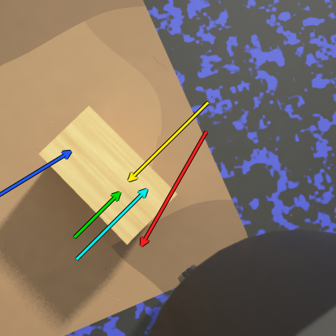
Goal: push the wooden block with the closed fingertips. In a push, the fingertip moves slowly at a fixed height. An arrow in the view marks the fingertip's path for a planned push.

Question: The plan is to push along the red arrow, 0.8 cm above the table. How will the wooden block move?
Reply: It slides, and turns clockwise by about 40° (seen from above).
